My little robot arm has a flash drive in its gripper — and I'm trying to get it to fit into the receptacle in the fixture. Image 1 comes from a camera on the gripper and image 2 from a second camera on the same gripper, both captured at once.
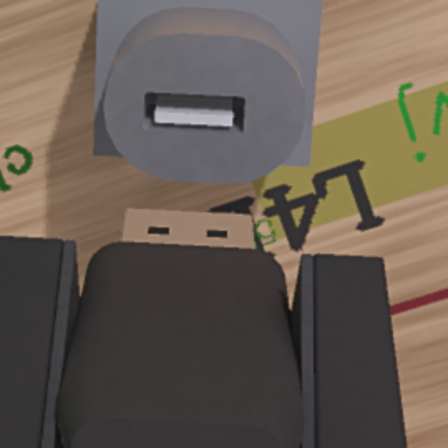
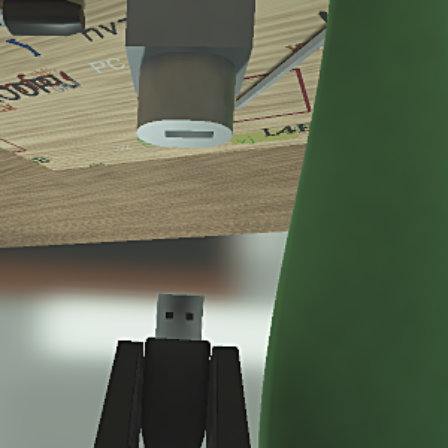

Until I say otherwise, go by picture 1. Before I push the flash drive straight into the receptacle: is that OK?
Yes. It's lined up and straight, so push it straight in.
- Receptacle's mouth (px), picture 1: [193, 113]
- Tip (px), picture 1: [187, 232]
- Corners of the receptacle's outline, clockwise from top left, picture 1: [144, 92], [245, 97], [243, 135], [142, 130]
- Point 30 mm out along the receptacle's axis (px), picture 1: [189, 193]
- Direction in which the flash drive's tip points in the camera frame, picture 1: [0.08, -0.30, 0.95]
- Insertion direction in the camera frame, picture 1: [0.08, -0.30, 0.95]
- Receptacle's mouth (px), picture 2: [189, 134]
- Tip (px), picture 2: [180, 294]
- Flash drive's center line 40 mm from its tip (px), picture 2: [172, 443]
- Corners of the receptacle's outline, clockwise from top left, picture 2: [164, 130], [213, 131], [212, 138], [165, 137]
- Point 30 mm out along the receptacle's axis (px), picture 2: [182, 250]
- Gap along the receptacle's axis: 4.13 cm
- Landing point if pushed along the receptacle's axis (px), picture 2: [189, 134]
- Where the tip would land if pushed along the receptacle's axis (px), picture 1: [193, 113]
